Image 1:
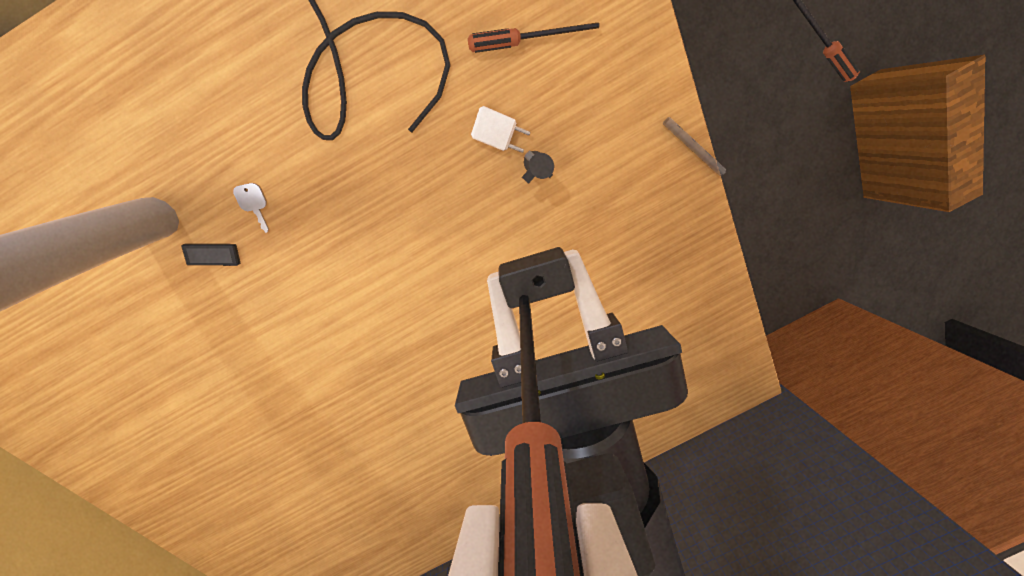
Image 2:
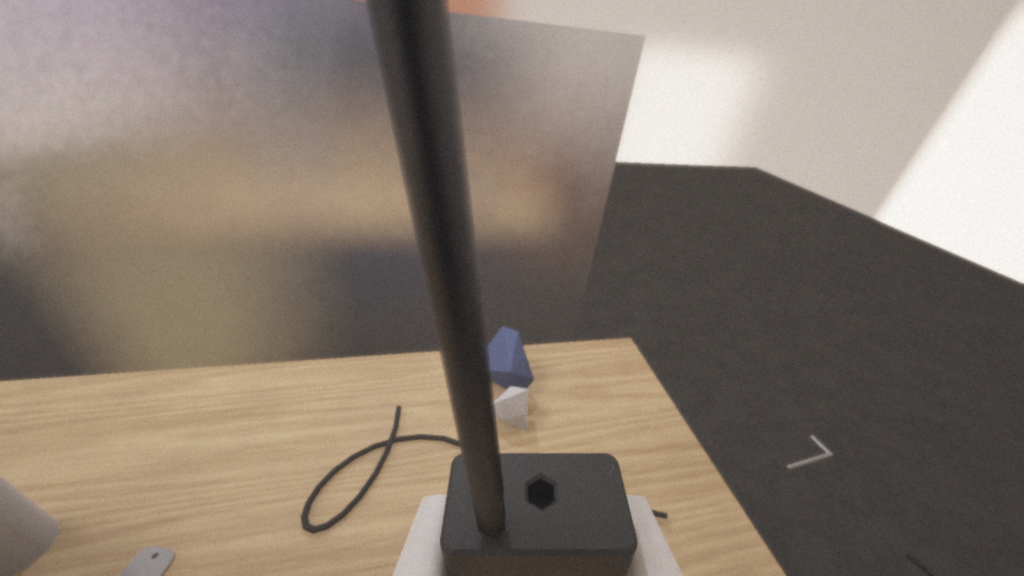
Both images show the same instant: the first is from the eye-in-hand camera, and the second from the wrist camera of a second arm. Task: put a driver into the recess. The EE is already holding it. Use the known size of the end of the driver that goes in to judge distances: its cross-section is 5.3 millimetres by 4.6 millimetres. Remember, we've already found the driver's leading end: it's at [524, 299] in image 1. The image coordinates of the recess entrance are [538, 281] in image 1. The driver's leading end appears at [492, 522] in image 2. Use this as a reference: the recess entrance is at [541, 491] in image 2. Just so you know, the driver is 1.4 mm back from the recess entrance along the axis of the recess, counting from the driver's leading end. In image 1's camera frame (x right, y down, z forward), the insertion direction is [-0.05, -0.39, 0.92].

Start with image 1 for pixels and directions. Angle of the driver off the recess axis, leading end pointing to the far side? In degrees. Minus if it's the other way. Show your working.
Leading end at [524, 299]
50 mm back along its center line: [528, 364]
If it were straight, that would be at [534, 362]
The difference has a component of 1.4 px to the far side
At about 2.38 px/mm, that's 1.4 / 2.38 = 0.6 mm
Its back end leans asin(0.6 / 50) = 1° that way, so its leading end points to the near side
=> -1

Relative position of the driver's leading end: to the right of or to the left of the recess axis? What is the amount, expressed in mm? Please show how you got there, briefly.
Leading end at [524, 299], recess at [538, 281]
Gap along the axis ≈ 1.4 mm
Pushed straight in, it lands at [524, 297]
Its miss has a component of 17.4 px left
Scale that way ≈ 2.13 px/mm
Offset = 17.4 / 2.13 = 8.2 mm
=> 8.2 mm left

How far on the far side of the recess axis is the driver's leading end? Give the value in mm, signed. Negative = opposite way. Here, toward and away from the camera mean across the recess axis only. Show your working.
Image 1: leading end at [524, 299], recess at [538, 281]
Image 2: leading end at [492, 522], recess at [541, 491]
Let g be the gap along the axis, d the offset away from image 1's camera, and s the offset to the right in image 1
s ≈ -8.2 mm
In image 1 it looks 6.2 mm out along the axis: 0.41 g + 0.91 d + 0.05 s = 6.2
In image 2 it looks -5.5 mm out along the axis: 0.47 g - 0.88 d + 0.03 s = -5.5
Solving: g = 1.3 mm, d = 6.7 mm
=> +6.7

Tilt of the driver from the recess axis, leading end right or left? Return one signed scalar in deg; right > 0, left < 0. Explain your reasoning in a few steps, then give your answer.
Leading end at [524, 299]
50 mm back along its center line: [528, 364]
If it were straight, that would be at [534, 362]
The difference has a component of 6.3 px left
At about 2.86 px/mm, that's 6.3 / 2.86 = 2.2 mm
Its back end leans asin(2.2 / 50) = 3° that way, so its leading end points right
=> +3

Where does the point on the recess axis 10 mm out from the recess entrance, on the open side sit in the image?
[541, 290]

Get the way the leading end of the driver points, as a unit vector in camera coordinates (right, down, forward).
[0.00, -0.41, 0.91]

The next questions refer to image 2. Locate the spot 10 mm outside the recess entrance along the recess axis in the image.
[543, 460]

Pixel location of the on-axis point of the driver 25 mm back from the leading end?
[477, 432]

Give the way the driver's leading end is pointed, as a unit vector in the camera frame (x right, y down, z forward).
[0.04, 0.84, 0.55]

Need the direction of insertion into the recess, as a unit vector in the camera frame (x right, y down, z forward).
[0.00, 0.84, 0.54]

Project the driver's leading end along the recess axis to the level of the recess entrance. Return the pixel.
[492, 526]

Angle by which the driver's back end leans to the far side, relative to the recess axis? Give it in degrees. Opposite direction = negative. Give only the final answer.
0

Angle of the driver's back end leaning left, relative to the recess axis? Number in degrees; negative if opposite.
+3

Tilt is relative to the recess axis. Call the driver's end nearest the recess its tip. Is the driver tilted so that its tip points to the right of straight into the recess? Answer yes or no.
yes

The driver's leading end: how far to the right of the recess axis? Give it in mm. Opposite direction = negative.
-8.7

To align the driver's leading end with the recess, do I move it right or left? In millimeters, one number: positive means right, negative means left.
+8.7
